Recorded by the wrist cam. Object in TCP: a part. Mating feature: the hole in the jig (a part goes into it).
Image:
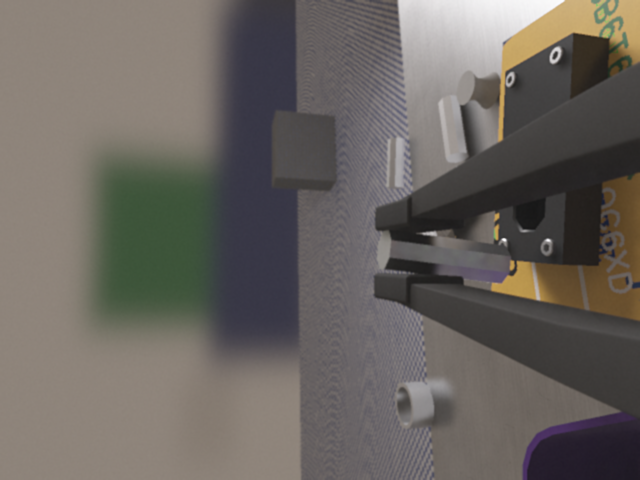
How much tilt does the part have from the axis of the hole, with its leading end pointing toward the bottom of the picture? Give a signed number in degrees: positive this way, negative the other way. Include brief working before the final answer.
Leading end at [499, 264]
30 mm back along its center line: [421, 254]
If it were straight, that would be at [423, 262]
The difference has a component of 7.7 px toward the top of the picture
At about 2.83 px/mm, that's 7.7 / 2.83 = 2.7 mm
Its rear end leans asin(2.7 / 30) = 5° that way, so its leading end points toward the bottom of the picture
Final answer: 5

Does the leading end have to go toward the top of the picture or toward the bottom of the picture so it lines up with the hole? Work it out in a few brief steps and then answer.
Leading end at [499, 264], hole at [528, 208]
Gap along the axis ≈ 10.3 mm
Pushed straight in, it lands at [523, 265]
Its miss has a component of 57.1 px toward the bottom of the picture
Scale that way ≈ 2.72 px/mm
Offset = 57.1 / 2.72 = 21.0 mm
Final answer: up

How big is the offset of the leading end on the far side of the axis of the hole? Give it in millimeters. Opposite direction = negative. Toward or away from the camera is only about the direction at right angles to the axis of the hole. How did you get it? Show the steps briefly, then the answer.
Leading end at [499, 264], hole at [528, 208]
Gap along the axis ≈ 10.3 mm
Pushed straight in, it lands at [523, 265]
Its miss has a component of 1.1 px to the far side
Scale that way ≈ 1.86 px/mm
Offset = 1.1 / 1.86 = 0.6 mm
Final answer: 0.6

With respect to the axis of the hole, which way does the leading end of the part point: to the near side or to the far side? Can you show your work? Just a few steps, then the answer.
Leading end at [499, 264]
30 mm back along its center line: [421, 254]
If it were straight, that would be at [423, 262]
The difference has a component of 2.5 px to the far side
At about 1.3 px/mm, that's 2.5 / 1.3 = 1.9 mm
Its rear end leans asin(1.9 / 30) = 4° that way, so its leading end points to the near side
Final answer: near side
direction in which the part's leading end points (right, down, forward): [0.98, 0.13, 0.15]
